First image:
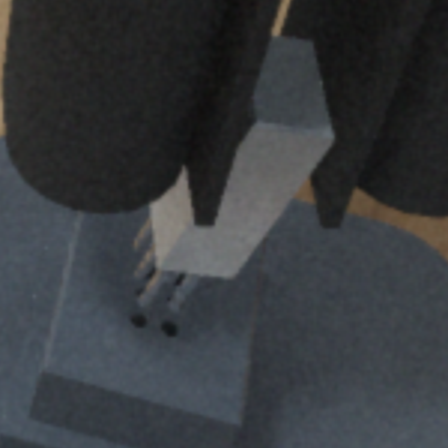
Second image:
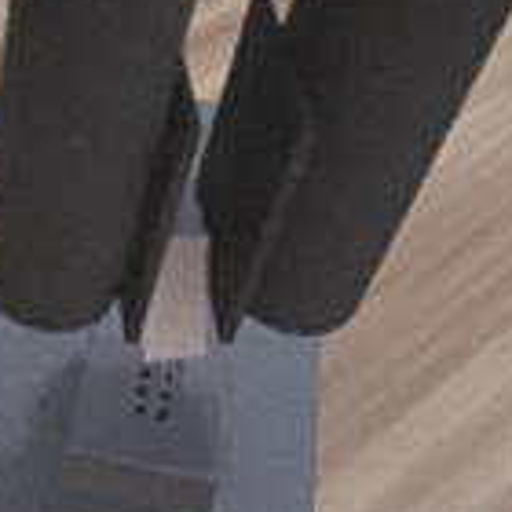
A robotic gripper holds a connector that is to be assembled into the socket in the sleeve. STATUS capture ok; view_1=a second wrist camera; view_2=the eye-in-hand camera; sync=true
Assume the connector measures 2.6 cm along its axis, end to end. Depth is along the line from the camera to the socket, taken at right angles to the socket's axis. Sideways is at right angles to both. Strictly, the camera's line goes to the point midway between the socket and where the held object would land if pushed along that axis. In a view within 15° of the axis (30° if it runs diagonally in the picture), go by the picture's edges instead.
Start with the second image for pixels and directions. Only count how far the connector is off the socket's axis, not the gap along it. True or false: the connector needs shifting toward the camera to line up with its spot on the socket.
True

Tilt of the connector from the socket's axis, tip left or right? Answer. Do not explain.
Right

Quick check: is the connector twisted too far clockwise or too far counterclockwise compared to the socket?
counterclockwise

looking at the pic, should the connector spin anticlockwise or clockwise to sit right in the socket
clockwise
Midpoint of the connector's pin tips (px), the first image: [155, 276]
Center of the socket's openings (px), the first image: [159, 298]
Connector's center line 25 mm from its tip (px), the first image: [279, 90]
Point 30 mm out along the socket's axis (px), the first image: [246, 63]
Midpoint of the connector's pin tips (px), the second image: [169, 367]
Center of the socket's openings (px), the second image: [153, 393]
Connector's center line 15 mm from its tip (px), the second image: [167, 280]
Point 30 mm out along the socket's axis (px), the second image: [196, 214]
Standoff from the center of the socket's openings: 4.1 mm
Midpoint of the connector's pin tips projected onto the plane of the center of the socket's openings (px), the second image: [163, 388]
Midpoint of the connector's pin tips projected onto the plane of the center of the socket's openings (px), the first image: [145, 303]

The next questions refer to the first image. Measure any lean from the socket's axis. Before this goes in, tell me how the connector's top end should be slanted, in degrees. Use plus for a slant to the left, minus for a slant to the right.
+8°

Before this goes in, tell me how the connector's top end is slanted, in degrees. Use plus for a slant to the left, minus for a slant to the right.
-8°

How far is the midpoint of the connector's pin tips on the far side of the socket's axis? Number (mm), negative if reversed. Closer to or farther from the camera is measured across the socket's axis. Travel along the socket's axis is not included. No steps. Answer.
-1.0

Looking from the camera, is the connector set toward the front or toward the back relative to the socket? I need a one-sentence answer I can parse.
It is set toward the front.
